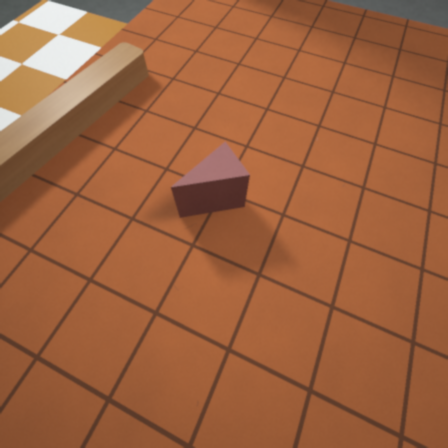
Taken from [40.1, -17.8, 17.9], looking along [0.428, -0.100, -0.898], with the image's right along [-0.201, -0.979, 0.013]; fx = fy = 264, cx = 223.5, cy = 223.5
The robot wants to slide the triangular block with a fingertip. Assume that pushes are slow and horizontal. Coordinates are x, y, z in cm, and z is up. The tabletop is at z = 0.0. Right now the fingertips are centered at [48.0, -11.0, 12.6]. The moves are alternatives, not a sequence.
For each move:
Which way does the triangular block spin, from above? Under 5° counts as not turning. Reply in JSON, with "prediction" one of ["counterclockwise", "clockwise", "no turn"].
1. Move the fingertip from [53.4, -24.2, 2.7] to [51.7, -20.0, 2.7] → {"prediction": "counterclockwise"}
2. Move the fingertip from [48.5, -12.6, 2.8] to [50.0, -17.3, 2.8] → {"prediction": "no turn"}
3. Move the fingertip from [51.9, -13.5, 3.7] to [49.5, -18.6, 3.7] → {"prediction": "counterclockwise"}
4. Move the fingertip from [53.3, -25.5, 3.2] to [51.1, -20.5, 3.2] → {"prediction": "no turn"}
